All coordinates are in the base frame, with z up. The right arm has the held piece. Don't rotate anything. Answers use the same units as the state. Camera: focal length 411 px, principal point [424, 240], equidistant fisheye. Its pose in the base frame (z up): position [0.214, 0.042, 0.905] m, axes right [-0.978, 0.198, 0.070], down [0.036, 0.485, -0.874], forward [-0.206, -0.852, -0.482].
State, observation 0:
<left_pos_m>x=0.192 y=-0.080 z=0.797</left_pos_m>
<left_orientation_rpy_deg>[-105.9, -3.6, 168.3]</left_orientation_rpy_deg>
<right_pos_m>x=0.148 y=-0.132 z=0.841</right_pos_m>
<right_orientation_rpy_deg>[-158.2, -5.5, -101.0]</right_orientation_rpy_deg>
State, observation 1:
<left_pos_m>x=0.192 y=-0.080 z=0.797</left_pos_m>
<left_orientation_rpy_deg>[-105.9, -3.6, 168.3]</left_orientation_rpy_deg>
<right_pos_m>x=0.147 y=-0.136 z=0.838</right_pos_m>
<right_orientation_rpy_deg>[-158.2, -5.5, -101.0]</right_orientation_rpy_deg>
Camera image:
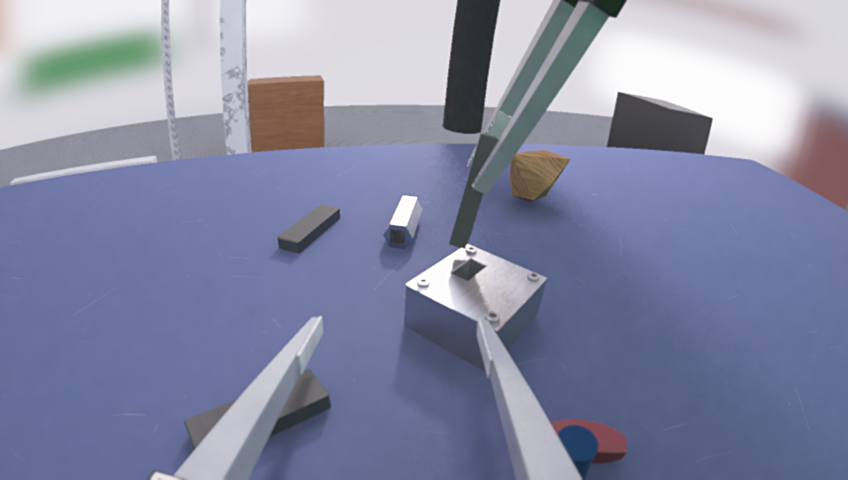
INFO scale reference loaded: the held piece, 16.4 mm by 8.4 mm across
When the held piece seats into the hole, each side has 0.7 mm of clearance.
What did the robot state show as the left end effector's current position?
x=0.192 y=-0.080 z=0.797

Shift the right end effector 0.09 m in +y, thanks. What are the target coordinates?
x=0.147 y=-0.046 z=0.838

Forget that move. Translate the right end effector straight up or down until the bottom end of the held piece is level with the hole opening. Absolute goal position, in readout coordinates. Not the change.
x=0.147 y=-0.136 z=0.830
